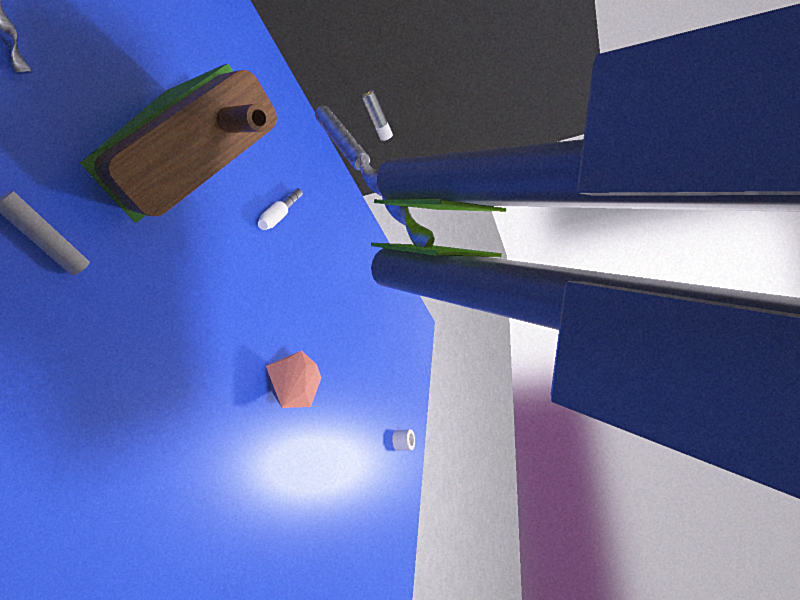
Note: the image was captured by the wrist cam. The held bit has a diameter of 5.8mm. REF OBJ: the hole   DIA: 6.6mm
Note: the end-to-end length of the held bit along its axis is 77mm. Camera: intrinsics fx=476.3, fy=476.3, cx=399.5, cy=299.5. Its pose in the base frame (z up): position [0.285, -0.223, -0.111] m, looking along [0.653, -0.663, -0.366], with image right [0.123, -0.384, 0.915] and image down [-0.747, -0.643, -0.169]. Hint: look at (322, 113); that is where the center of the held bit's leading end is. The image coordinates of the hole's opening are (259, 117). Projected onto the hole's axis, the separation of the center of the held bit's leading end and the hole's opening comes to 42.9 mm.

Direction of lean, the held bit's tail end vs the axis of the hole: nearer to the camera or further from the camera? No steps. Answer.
Nearer

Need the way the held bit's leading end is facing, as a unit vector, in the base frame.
[0.83, 0.22, -0.52]

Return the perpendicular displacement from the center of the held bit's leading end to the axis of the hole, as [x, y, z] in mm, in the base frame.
[0.0, 0.0, 0.0]

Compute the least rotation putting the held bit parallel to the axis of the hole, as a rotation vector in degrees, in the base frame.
[-12, 27, -8]

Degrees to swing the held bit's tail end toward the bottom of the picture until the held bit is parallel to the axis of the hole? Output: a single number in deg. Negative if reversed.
-26

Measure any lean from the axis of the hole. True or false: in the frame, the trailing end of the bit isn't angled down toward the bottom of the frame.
False
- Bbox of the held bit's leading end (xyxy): [315, 106, 328, 119]
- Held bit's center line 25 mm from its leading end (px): (350, 147)
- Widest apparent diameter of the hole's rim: 17 px
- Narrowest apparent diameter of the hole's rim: 14 px
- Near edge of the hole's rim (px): (251, 118)
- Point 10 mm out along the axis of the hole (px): (272, 116)
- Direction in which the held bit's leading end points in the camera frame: [-0.45, -0.67, 0.58]
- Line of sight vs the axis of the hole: 30°
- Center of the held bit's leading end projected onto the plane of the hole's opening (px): (259, 117)
